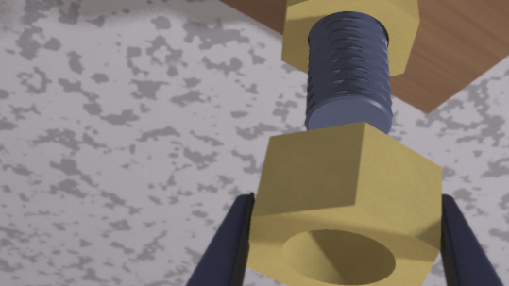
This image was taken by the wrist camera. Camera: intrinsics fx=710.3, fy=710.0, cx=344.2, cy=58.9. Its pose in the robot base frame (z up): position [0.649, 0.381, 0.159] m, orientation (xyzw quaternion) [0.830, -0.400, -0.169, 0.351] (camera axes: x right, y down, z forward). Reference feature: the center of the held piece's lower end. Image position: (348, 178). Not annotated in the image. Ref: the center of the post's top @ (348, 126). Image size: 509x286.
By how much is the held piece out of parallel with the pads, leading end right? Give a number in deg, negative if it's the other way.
6

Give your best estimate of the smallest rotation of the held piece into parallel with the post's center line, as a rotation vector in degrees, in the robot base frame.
[4, 5, 0]

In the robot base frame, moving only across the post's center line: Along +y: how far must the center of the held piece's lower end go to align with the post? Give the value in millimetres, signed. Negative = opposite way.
-6.1

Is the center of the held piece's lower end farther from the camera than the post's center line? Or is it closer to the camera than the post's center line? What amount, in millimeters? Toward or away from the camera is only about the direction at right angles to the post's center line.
9.7 mm closer

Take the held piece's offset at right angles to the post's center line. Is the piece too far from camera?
No

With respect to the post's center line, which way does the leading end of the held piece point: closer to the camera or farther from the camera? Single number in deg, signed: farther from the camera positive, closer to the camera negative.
-1

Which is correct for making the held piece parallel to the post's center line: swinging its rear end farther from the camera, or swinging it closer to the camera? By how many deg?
1° closer

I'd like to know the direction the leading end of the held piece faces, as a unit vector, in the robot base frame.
[0.08, -0.07, -0.99]

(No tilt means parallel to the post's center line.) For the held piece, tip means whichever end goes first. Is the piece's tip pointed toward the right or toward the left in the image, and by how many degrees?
Toward the right, 6°

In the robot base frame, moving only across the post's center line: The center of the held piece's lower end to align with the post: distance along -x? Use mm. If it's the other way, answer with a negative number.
7.5
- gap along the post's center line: 20.5 mm
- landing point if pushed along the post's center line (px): (348, 97)
